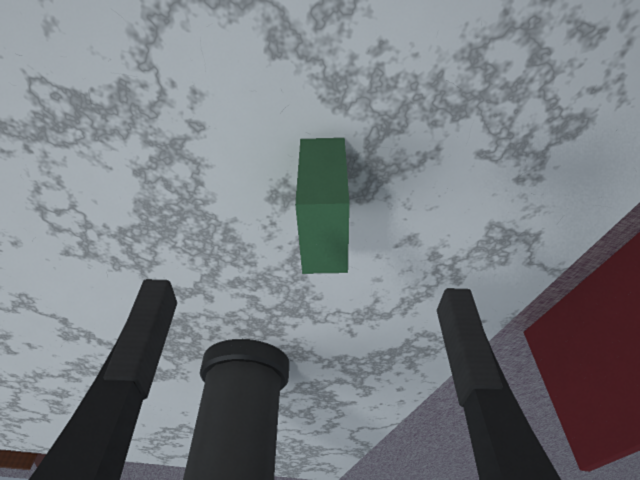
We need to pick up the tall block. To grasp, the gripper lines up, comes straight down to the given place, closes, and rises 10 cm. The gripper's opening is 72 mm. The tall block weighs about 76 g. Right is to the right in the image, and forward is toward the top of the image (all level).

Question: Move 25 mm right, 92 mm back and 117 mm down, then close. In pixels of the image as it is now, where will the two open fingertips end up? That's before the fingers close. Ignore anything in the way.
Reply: [298, 237] and [412, 241]

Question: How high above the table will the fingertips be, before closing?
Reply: 31 mm

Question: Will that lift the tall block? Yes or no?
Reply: No

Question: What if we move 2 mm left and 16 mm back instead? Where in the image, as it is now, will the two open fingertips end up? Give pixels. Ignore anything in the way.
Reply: [182, 325] and [423, 332]

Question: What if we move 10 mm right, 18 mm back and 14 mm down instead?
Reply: [230, 294] and [450, 300]

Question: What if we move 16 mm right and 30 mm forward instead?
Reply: [212, 203] and [539, 214]

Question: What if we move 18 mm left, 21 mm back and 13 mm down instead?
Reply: [145, 302] and [364, 308]
